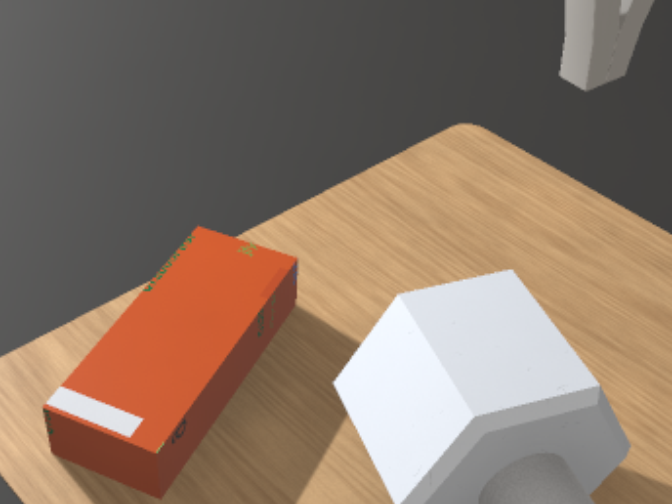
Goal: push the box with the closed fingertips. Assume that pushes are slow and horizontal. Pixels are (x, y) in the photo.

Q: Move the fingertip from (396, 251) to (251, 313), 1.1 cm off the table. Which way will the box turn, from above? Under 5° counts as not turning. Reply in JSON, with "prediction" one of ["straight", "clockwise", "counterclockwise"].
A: {"prediction": "counterclockwise"}
